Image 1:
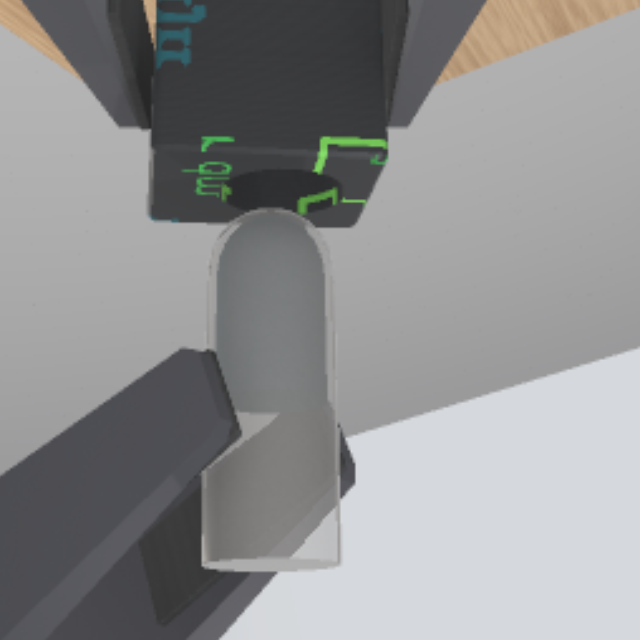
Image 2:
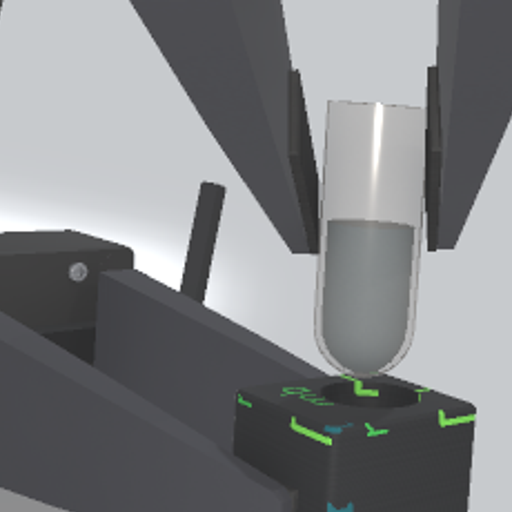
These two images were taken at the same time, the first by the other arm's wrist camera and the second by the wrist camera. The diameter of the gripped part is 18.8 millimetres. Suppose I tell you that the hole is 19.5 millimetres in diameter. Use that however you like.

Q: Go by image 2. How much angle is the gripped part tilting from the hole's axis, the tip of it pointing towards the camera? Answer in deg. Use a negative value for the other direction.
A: 0
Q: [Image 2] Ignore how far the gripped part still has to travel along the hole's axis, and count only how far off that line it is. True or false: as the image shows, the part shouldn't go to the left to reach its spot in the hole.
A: True
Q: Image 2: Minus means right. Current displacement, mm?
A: 2 mm
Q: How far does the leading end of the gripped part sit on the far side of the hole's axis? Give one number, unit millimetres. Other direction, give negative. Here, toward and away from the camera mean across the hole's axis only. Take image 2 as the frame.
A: -1
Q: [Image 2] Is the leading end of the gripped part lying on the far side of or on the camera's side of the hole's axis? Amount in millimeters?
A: Camera's side, 1 mm
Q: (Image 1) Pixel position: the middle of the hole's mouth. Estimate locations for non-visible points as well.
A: [282, 192]
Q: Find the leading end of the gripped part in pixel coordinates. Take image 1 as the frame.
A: [270, 213]
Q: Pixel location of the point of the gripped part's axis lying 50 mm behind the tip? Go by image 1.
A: [271, 563]
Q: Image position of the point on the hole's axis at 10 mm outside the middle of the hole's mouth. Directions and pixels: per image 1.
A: [282, 255]
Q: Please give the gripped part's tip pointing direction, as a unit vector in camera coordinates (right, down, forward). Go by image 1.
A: [-0.01, -0.91, 0.42]
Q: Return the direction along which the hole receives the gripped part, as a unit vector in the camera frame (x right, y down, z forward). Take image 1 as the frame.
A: [0.00, -0.91, 0.42]
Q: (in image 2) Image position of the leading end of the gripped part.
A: [360, 375]
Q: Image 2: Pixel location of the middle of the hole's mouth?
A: [370, 394]
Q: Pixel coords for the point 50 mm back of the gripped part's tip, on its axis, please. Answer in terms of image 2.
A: [379, 105]
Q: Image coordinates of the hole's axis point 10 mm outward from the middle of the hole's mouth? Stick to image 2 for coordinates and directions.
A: [373, 342]
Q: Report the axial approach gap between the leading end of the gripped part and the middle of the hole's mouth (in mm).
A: 4 mm
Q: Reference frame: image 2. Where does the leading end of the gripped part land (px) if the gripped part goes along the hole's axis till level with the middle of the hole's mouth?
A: [359, 394]
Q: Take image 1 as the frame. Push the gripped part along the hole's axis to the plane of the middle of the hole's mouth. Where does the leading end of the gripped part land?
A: [270, 190]
